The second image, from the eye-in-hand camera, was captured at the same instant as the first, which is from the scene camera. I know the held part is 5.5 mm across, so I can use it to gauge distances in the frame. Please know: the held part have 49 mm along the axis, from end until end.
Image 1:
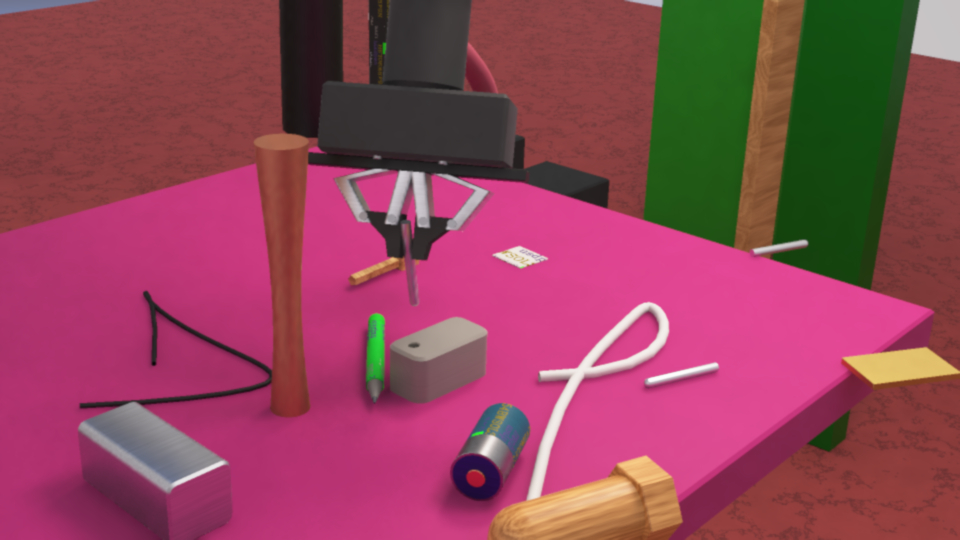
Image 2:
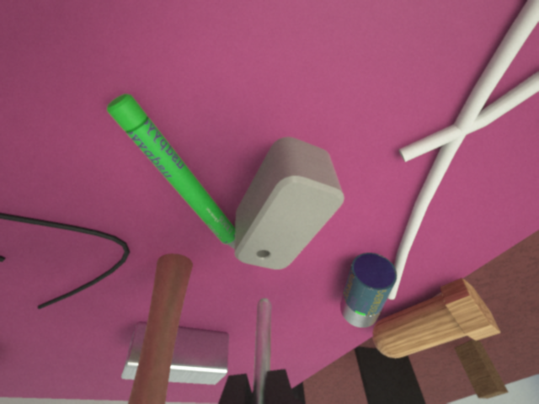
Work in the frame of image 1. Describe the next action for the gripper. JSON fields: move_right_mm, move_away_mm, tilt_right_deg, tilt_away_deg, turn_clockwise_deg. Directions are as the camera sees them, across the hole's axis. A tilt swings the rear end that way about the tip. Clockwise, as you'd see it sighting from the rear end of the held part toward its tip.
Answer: {"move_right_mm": -0.5, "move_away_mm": -2.2, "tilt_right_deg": 6, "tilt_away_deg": 3, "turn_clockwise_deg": 0}
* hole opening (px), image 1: (413, 344)
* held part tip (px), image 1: (414, 305)
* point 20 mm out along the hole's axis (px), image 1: (414, 311)
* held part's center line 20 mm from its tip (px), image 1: (411, 272)
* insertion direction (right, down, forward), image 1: [-0.03, 0.92, 0.39]
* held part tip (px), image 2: (264, 298)
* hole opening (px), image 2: (263, 254)
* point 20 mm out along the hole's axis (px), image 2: (265, 296)
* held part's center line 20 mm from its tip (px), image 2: (262, 355)
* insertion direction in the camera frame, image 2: [-0.06, -0.70, 0.72]
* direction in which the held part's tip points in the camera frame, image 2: [0.02, -0.76, 0.65]
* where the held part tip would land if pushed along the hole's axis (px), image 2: (262, 251)
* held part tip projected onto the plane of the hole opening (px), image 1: (414, 342)
